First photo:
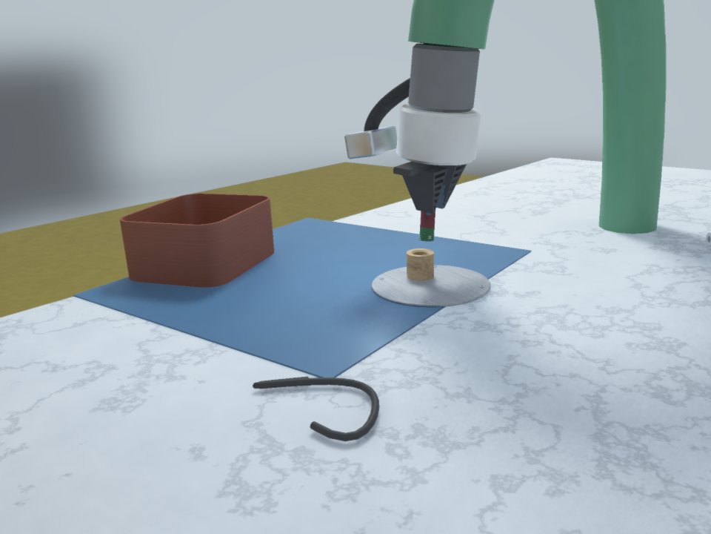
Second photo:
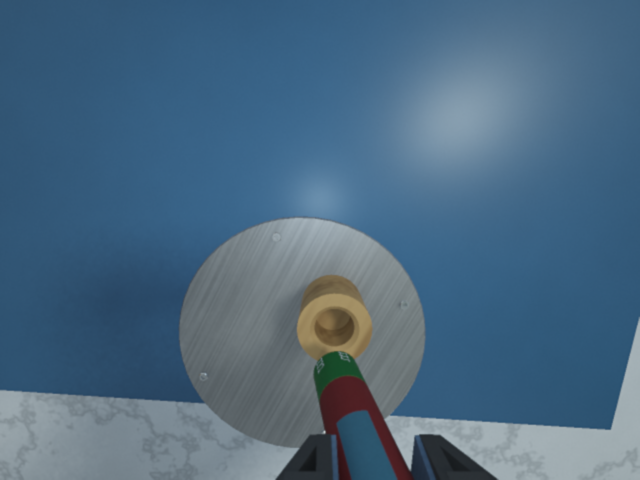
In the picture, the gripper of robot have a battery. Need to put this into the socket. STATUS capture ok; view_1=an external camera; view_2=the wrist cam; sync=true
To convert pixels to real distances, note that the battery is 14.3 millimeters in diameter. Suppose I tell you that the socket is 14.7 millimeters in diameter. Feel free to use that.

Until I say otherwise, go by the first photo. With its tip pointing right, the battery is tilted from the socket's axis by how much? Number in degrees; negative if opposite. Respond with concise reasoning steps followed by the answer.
Tip at [426, 240]
20 mm back along its center line: [427, 219]
If it were straight, that would be at [426, 220]
The difference has a component of 1.3 px right
At about 1.04 px/mm, that's 1.3 / 1.04 = 1.2 mm
Its rear end leans asin(1.2 / 20) = 3° that way, so its tip points left
Final answer: -3
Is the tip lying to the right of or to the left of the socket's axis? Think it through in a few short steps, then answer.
Tip at [426, 240], socket at [420, 252]
Gap along the axis ≈ 13.2 mm
Pushed straight in, it lands at [426, 253]
Its miss has a component of 6.4 px right
Scale that way ≈ 1.02 px/mm
Offset = 6.4 / 1.02 = 6.3 mm
Final answer: right
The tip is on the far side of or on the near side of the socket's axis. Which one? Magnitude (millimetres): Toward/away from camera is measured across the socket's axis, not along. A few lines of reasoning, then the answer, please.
The first photo: tip at [426, 240], socket at [420, 252]
The second photo: tip at [335, 371], socket at [334, 329]
Let g be the gap along the axis, d the offset away from the first photo's camera, and s the offset to the right in the first photo
s ≈ 6.3 mm
In the first photo it looks 11.6 mm out along the axis: 0.96 g + 0.29 d = 11.6
In the second photo it looks -1.3 mm across the axis (right is positive): 0.94 d + 0.35 s = -1.3
Solving: g = 13.2 mm, d = -3.7 mm
Final answer: near side, 3.7 mm
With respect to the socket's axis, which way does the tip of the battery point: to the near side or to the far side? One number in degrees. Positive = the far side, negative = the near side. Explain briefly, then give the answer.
If it were straight, the battery would be seen about 74° from end-on
It's seen about 82° from end-on
Its rear end leans 82 - 74 = 8° to the far side, so its tip points to the near side
Final answer: -8
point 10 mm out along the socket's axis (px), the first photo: [420, 242]
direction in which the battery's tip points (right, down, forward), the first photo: [-0.03, 0.98, 0.18]
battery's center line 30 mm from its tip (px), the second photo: [365, 458]
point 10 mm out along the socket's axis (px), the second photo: [336, 344]
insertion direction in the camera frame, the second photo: [0.00, -0.14, 0.99]
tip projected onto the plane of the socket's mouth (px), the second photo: [333, 348]
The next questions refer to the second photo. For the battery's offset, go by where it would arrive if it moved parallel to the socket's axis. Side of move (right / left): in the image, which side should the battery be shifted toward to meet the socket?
Right
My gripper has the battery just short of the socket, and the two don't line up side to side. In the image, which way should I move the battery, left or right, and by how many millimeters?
Right, 1.2 mm
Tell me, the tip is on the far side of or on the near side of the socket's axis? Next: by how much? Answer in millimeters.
far side, 7.3 mm
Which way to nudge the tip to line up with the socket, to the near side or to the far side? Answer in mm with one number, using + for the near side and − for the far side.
7.3
